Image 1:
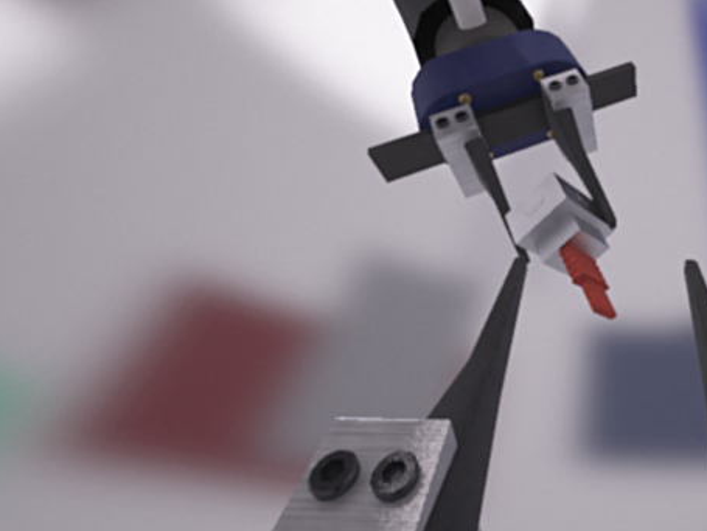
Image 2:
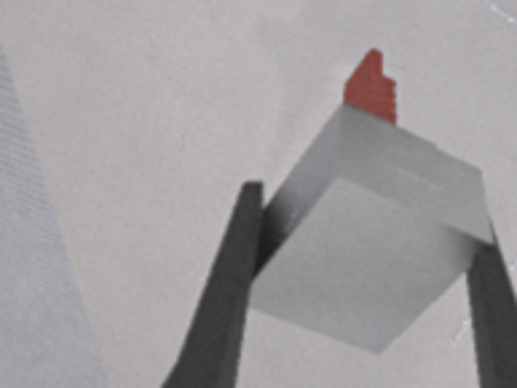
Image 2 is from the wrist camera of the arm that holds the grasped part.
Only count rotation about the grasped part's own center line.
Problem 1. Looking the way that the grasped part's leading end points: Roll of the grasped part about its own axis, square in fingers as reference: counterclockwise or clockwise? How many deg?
30° clockwise
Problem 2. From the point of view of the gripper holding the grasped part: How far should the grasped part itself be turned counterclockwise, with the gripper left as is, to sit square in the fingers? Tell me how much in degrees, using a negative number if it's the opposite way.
30
